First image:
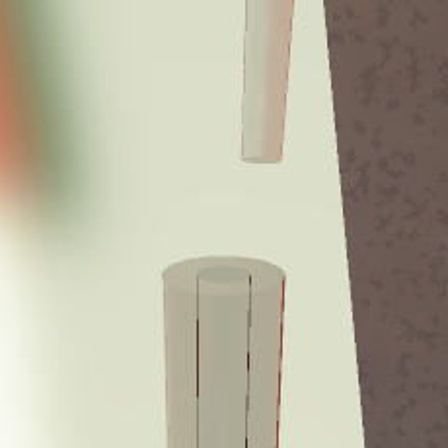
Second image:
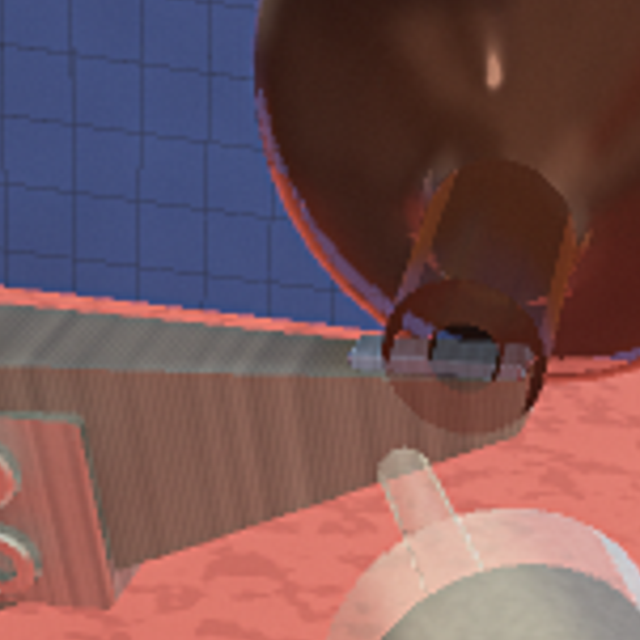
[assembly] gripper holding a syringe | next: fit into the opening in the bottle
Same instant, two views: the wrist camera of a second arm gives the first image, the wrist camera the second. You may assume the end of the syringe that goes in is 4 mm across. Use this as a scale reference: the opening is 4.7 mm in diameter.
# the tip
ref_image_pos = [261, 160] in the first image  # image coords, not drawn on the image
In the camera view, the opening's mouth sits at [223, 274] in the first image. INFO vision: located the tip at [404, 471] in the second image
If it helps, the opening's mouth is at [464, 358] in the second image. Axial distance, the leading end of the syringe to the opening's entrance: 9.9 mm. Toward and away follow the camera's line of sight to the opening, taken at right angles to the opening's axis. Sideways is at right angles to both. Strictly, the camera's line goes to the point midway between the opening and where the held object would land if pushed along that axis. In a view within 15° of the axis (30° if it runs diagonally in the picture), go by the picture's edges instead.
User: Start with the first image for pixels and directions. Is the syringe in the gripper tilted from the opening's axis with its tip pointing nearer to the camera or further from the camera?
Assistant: nearer
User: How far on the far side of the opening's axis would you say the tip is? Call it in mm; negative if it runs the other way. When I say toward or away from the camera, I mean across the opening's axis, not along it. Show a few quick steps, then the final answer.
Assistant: The first image: tip at [261, 160], opening at [223, 274]
The second image: tip at [404, 471], opening at [464, 358]
Let g be the gap along the axis, d the offset away from the first image's camera, and s the offset to the right in the first image
s ≈ 2.9 mm
In the first image it looks 8.6 mm out along the axis: 0.95 g + 0.31 d = 8.6
In the second image it looks -1.6 mm across the axis (right is positive): 0.94 d + 0.33 s = -1.6
Solving: g = 9.9 mm, d = -2.7 mm
Answer: -2.7
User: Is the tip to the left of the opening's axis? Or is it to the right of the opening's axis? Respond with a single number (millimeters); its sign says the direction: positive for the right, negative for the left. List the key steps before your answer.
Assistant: Tip at [261, 160], opening at [223, 274]
Gap along the axis ≈ 9.9 mm
Pushed straight in, it lands at [257, 285]
Its miss has a component of 34.2 px to the right
Scale that way ≈ 11.8 px/mm
Offset = 34.2 / 11.8 = 2.9 mm
Answer: 2.9
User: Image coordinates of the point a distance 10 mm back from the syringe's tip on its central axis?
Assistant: [268, 22]
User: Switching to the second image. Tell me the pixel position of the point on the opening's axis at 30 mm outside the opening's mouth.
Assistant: [393, 598]
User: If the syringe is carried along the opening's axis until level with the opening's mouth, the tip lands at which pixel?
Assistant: [426, 399]
